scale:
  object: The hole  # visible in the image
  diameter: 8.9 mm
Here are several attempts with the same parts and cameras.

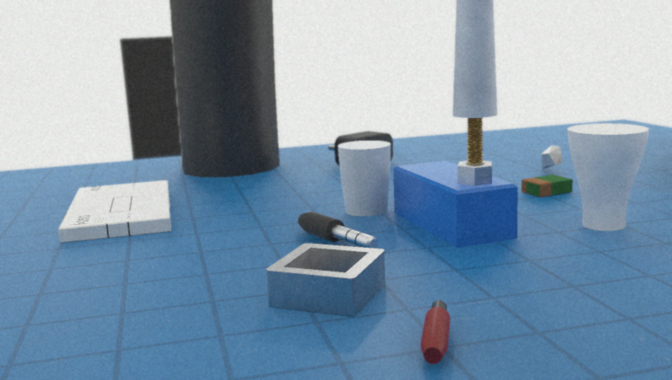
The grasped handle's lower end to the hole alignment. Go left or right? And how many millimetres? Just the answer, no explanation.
0.0 mm
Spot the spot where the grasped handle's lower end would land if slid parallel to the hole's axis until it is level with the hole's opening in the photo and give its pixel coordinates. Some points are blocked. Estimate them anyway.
[474, 163]
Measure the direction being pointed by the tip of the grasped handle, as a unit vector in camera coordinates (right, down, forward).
[0.05, 0.97, 0.22]

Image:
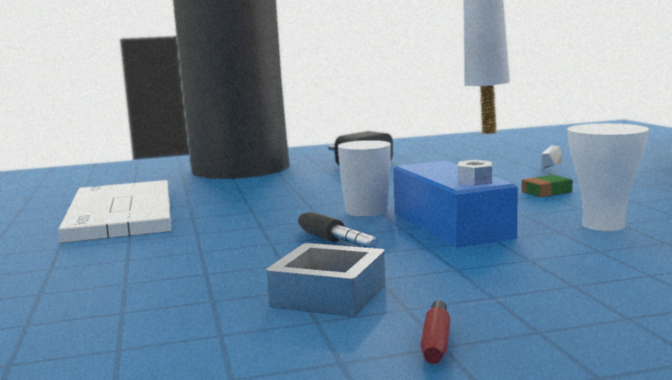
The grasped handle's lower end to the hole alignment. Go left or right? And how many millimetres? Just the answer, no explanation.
6.7 mm left
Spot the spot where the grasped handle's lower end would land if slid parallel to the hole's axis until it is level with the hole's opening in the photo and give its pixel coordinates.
[489, 163]
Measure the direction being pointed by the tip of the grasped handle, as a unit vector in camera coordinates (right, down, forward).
[0.09, 0.98, 0.20]

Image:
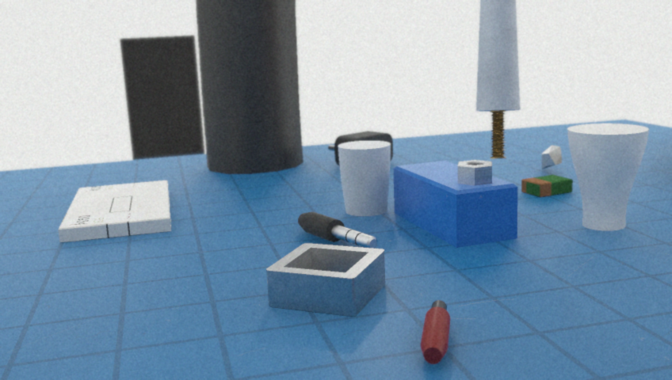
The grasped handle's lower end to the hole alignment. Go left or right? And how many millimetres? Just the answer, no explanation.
10.9 mm left
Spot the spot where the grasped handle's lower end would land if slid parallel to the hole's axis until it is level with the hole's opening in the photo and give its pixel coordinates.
[497, 161]
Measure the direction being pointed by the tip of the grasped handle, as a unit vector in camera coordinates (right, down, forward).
[0.02, 1.00, 0.07]

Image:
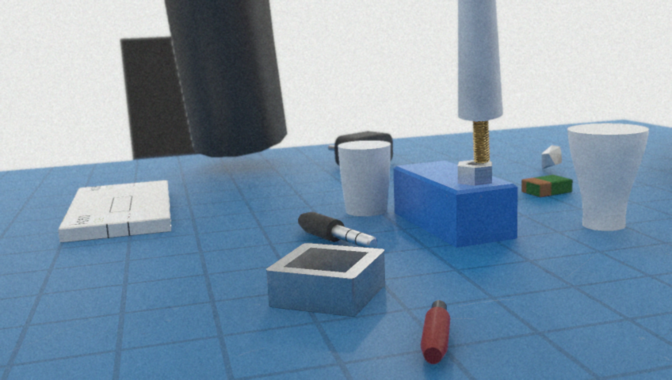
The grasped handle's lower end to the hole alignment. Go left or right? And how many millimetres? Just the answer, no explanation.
3.2 mm left
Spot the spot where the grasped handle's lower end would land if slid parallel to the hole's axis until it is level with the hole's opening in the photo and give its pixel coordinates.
[481, 162]
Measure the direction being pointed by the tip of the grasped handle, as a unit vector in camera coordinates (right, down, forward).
[0.11, 0.92, 0.37]

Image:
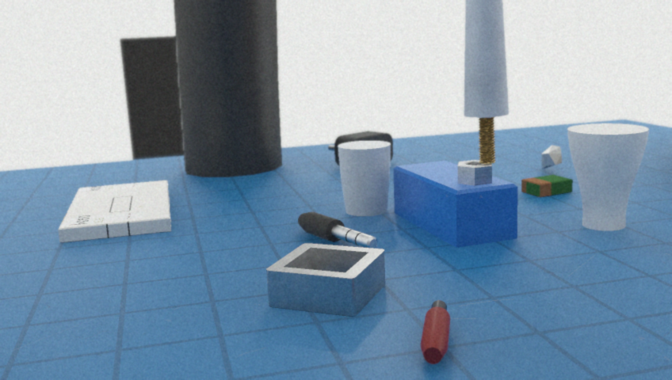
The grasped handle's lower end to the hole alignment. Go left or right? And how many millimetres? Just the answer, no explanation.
5.8 mm left
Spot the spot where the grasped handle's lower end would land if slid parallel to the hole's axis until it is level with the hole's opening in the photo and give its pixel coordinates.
[487, 163]
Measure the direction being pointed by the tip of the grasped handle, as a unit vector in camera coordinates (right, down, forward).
[0.07, 0.97, 0.22]

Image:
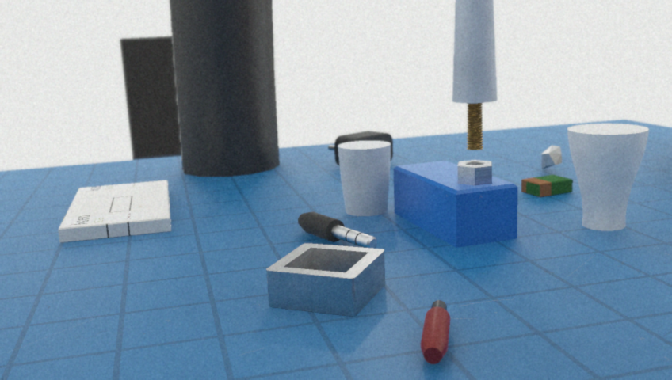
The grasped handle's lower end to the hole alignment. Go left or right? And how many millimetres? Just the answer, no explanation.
0.0 mm
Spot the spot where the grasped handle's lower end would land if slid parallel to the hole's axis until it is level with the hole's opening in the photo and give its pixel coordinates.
[474, 163]
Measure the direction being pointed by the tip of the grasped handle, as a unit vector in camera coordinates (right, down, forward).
[0.05, 0.98, 0.22]

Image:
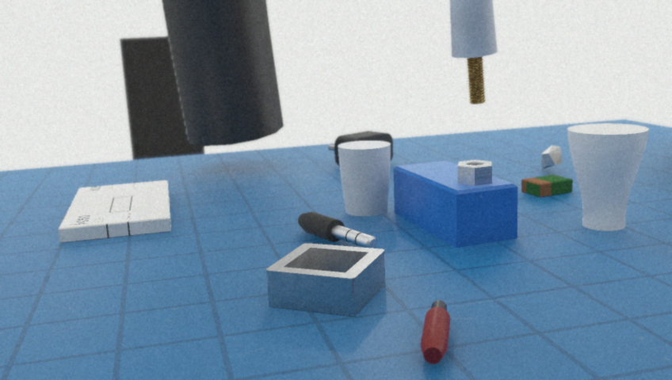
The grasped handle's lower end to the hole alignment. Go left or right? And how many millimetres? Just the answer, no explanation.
1.3 mm left
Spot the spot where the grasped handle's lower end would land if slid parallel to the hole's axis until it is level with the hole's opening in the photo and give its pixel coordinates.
[477, 163]
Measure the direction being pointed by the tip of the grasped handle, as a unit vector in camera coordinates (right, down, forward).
[0.13, 0.94, 0.32]

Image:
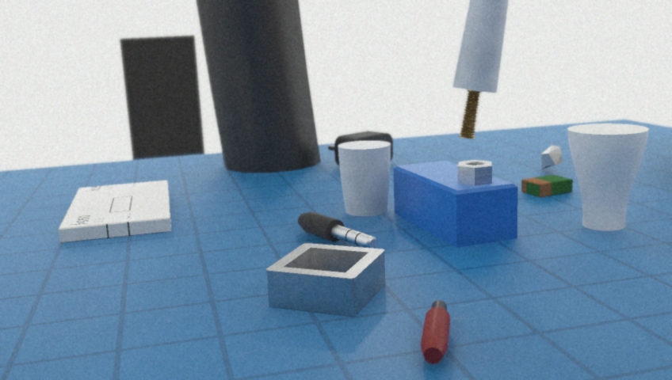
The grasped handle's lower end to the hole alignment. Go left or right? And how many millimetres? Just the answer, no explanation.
4.0 mm right
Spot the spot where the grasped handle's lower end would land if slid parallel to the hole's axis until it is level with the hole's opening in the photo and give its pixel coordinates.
[466, 162]
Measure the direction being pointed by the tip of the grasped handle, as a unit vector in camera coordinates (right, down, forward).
[-0.13, 0.97, 0.19]
